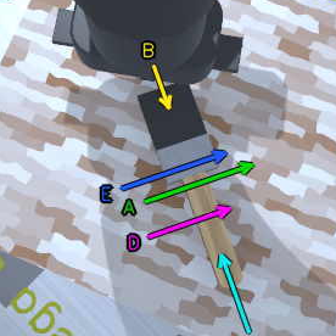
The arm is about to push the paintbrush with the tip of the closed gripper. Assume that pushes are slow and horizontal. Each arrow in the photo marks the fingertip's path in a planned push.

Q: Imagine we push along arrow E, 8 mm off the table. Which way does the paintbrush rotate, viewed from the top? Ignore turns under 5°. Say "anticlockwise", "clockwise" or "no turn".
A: clockwise
